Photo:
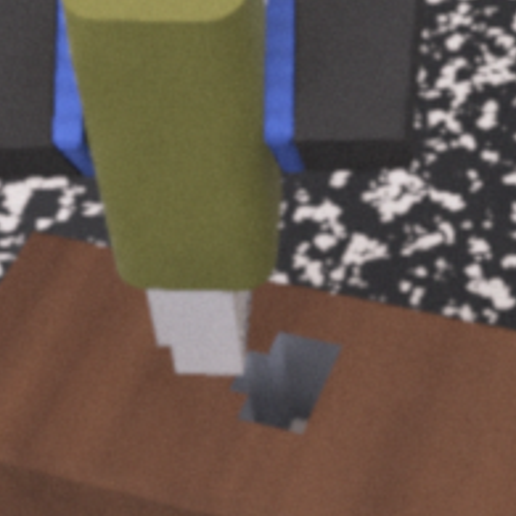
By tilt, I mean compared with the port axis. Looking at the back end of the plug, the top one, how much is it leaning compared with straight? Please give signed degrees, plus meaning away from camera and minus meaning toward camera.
-5.6°
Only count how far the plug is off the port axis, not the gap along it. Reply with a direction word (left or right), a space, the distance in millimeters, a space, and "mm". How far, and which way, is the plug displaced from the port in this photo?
left 6.4 mm
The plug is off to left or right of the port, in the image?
Left
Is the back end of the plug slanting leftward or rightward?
It slants rightward.
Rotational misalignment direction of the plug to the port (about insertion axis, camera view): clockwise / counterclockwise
counterclockwise
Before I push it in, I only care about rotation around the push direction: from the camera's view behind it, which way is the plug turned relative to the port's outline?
Counterclockwise
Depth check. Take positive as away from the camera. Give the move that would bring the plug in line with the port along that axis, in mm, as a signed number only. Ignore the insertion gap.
-1.4
